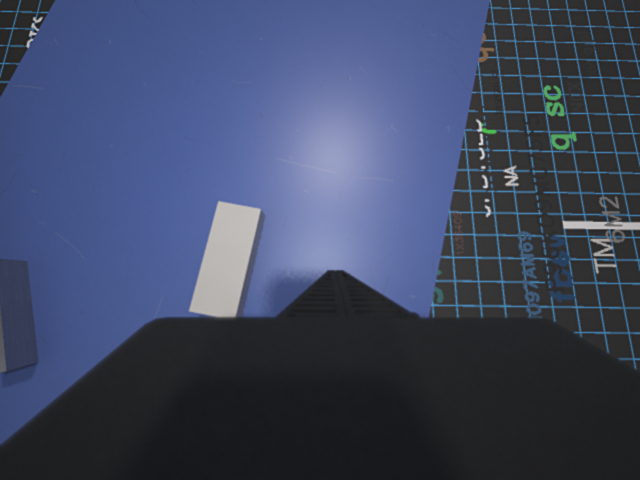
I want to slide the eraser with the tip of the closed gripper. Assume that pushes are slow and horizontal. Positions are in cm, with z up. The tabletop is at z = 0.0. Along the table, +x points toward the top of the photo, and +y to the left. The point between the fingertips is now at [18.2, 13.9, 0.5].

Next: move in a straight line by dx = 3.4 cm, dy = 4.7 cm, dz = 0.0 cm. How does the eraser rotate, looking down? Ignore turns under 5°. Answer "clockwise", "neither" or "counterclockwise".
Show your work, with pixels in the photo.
The push goes from [335, 279] to [249, 217].
In the photo, it goes mostly left.
The center of mass is at [230, 259].
The push's line passes above the center of mass.
Pushing left, above the center of mass, turns it counterclockwise.
Answer: counterclockwise

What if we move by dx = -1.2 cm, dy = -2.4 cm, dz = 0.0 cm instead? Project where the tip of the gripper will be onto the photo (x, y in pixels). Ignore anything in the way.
[380, 302]

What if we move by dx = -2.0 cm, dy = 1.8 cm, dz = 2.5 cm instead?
[296, 325]

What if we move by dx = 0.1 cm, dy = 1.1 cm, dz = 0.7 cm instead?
[315, 276]

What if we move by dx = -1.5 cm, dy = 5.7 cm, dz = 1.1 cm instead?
[216, 311]
